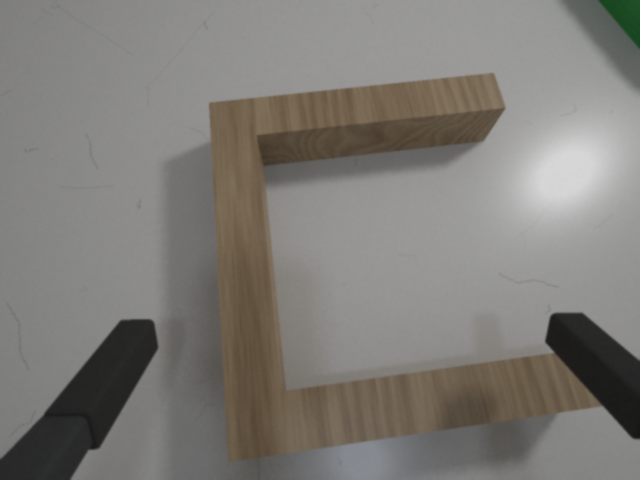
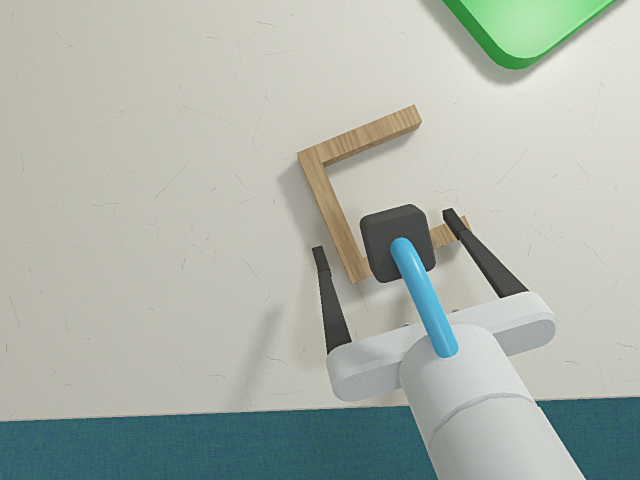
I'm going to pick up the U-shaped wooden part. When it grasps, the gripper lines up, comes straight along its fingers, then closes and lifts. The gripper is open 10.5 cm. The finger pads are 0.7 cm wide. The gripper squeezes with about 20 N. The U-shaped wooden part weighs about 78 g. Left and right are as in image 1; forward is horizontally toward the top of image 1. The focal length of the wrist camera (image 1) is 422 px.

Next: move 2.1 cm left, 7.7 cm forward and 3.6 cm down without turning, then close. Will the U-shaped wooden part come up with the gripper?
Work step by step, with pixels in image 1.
Open fingertips: [161, 154] and [416, 151]
Their height above the table: 0.9 cm
Way in: clear.
The fingers overlap it by 2.1 cm from their tips.
Width at the pads: 3.7 cm
Once gripped, the pads press on it head-on.
Weight: about 78 g
Center of mass: [341, 250]
The pads can hold that.
Answer: Yes.

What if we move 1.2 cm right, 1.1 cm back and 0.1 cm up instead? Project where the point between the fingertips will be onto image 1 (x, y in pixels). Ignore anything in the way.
[401, 372]

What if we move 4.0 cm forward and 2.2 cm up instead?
[355, 160]

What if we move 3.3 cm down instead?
[345, 344]

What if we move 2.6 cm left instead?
[255, 331]
